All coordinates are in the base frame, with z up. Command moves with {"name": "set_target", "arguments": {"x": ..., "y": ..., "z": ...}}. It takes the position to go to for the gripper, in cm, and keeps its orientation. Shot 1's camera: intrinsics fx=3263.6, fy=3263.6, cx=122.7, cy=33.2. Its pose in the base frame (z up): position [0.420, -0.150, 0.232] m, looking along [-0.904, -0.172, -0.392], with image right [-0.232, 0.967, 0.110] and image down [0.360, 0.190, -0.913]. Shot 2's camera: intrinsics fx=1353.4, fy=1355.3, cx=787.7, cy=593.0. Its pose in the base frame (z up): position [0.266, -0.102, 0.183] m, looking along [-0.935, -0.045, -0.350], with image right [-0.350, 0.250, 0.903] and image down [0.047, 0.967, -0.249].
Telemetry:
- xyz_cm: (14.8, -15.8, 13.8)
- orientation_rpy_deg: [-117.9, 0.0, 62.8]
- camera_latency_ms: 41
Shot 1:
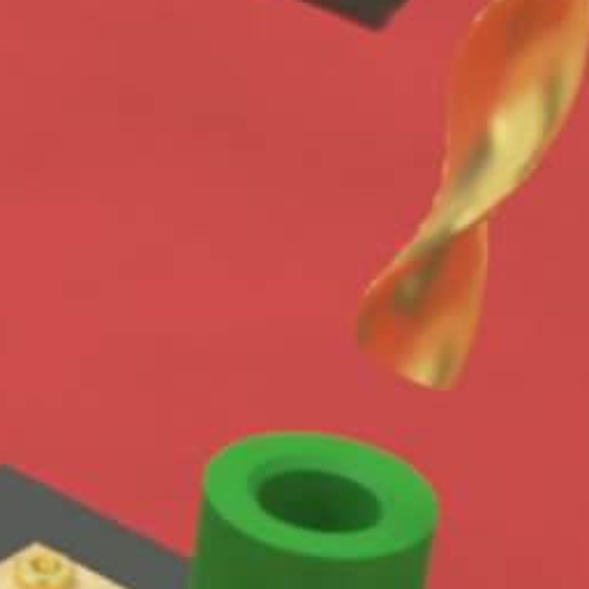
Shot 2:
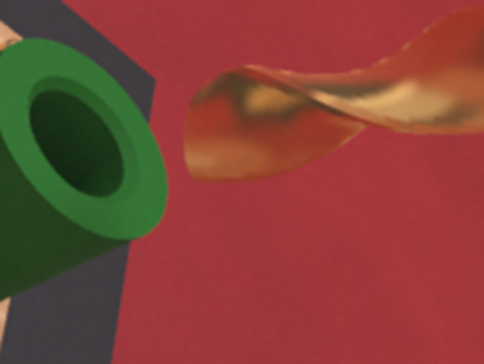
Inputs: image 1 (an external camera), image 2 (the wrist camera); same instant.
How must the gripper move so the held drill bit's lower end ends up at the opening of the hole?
{"name": "set_target", "arguments": {"x": 14.8, "y": -16.3, "z": 12.2}}
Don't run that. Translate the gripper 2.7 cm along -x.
{"name": "set_target", "arguments": {"x": 12.1, "y": -15.8, "z": 13.8}}
